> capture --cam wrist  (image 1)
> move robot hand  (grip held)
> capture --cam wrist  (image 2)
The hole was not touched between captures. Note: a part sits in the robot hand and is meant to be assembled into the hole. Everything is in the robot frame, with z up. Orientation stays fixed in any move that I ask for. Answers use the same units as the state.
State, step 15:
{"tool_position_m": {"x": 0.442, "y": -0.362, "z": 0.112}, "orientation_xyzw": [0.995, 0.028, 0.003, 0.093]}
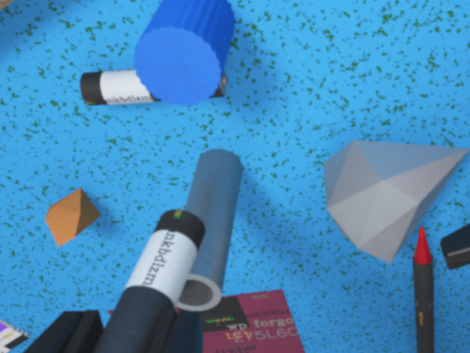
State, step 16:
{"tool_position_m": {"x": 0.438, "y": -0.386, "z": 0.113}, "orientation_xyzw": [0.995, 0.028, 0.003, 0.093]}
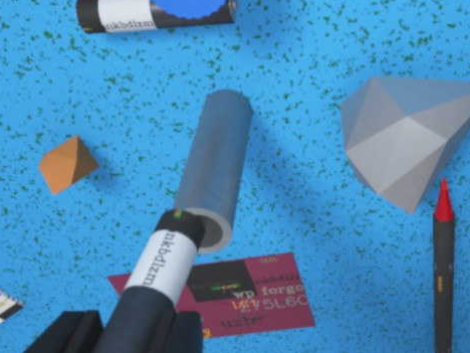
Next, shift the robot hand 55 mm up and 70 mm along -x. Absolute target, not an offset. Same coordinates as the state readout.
{"x": 0.368, "y": -0.386, "z": 0.168}
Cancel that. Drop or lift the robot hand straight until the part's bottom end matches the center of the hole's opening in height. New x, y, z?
{"x": 0.438, "y": -0.386, "z": 0.101}
